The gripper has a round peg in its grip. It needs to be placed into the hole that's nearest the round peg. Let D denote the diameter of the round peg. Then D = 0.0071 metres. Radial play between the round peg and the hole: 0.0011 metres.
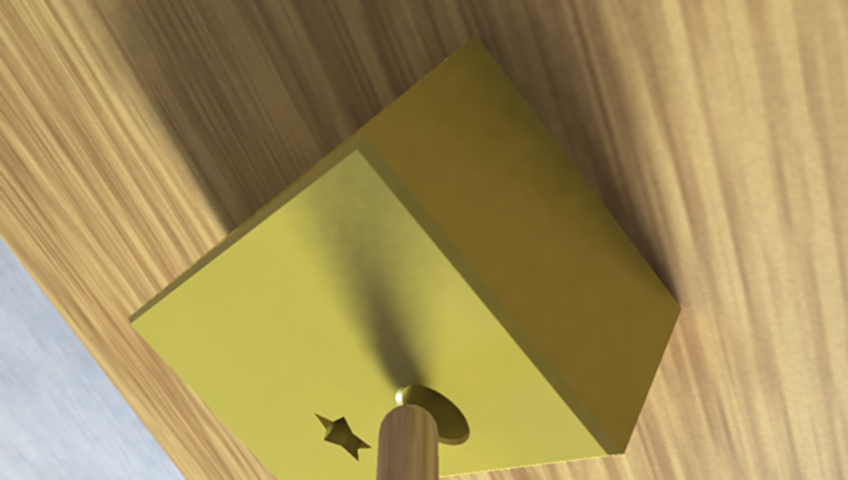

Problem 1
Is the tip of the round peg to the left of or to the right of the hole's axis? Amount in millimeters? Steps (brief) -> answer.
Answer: Leading end at (408, 410), hole at (432, 415)
Gap along the axis ≈ 0.7 mm
Pushed straight in, it lands at (411, 406)
Its miss has a component of 22.1 px to the left
Scale that way ≈ 8.29 px/mm
Offset = 22.1 / 8.29 = 2.7 mm
=> left, 2.7 mm
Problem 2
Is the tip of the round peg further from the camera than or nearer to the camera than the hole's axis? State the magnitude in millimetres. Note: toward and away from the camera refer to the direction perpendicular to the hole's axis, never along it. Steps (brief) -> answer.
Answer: Leading end at (408, 410), hole at (432, 415)
Gap along the axis ≈ 0.7 mm
Pushed straight in, it lands at (411, 406)
Its miss has a component of 4.5 px further from the camera
Scale that way ≈ 4.26 px/mm
Offset = 4.5 / 4.26 = 1.1 mm
=> further, 1.1 mm
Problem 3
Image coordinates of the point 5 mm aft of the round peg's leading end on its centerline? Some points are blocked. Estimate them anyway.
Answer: (408, 446)
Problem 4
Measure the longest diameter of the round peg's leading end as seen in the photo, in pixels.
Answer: 26 px
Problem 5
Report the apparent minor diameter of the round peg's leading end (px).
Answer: 15 px
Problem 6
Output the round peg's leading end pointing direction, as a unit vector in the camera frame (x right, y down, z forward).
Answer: [0.00, -0.66, 0.75]
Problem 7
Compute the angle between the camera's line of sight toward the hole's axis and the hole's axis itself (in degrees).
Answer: 59 deg
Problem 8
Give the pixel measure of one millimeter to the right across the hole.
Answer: 8.4
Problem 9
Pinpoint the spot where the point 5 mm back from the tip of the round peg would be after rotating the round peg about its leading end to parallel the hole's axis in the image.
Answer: (387, 441)
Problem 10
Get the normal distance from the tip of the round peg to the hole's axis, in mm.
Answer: 2.9 mm
